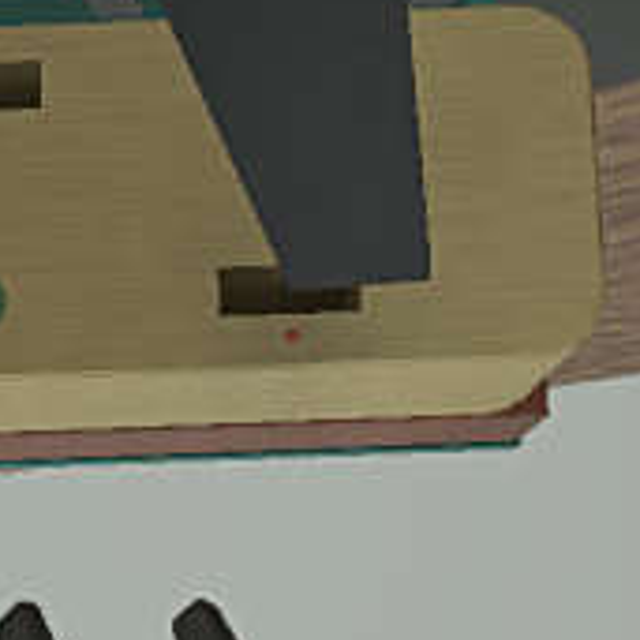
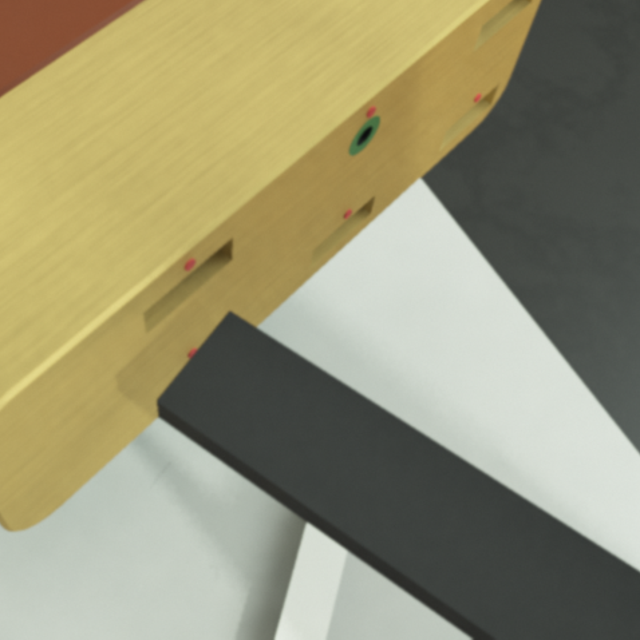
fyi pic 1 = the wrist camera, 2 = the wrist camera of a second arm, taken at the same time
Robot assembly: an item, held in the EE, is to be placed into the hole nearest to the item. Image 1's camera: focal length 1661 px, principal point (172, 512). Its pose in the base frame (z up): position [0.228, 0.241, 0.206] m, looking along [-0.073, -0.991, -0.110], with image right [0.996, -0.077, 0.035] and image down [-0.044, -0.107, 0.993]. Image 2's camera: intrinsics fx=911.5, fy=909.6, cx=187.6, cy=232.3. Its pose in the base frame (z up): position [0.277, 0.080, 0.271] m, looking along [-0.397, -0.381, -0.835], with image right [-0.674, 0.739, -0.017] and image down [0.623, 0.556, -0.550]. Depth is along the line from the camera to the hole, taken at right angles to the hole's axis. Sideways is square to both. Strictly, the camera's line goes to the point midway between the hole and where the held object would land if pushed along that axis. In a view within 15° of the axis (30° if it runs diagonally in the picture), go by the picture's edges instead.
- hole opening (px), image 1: (289, 289)
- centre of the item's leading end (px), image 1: (359, 264)
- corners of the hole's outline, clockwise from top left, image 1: (217, 267), (359, 261), (361, 311), (219, 317)
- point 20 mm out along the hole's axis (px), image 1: (297, 247)
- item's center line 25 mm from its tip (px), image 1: (344, 206)
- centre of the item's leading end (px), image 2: (193, 362)
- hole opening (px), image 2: (189, 285)
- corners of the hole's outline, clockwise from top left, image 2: (143, 313), (233, 236), (232, 260), (145, 334)
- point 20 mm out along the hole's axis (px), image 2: (291, 374)
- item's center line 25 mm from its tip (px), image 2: (347, 465)
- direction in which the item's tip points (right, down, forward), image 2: [-0.80, -0.49, 0.34]
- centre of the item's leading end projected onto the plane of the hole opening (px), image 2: (149, 321)
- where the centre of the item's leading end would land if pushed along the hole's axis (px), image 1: (353, 282)

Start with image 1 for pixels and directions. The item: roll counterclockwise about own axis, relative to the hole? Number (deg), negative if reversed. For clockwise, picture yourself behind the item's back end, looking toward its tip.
0

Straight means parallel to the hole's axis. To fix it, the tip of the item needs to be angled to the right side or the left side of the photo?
It needs to be angled to the left side.

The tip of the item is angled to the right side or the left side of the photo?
It is angled to the right side.

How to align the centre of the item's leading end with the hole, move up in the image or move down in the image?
down

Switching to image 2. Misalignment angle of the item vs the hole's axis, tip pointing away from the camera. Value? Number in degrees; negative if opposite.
-3

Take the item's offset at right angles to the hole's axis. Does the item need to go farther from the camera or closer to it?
Farther from the camera, by 2.2 mm.

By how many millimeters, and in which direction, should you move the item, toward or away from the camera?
2.2 mm away from the camera
